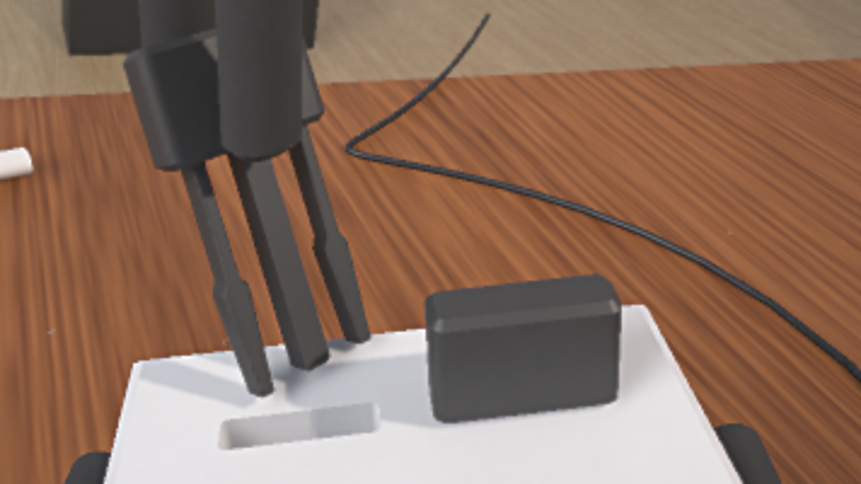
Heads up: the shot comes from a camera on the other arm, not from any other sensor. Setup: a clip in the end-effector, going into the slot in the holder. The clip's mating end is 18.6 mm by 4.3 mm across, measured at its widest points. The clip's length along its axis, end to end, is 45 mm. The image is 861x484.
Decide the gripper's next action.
Swing the clip's rear end 10° right and 21° to the near side, pivoting on its tip. Twist it 34° clockwise, as seen from its rear end. Shift the clip 2.3 mm left and 8.9 mm to the near side. Then push it straight in.
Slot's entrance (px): (300, 425)
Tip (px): (311, 364)
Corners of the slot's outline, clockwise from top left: (220, 420), (378, 401), (381, 431), (217, 451)
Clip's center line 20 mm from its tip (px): (266, 217)
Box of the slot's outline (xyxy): [217, 401, 381, 451]
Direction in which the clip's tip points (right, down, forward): [0.28, 0.96, 0.04]
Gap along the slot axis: 1.1 mm
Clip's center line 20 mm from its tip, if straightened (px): (296, 232)
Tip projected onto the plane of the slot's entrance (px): (312, 371)
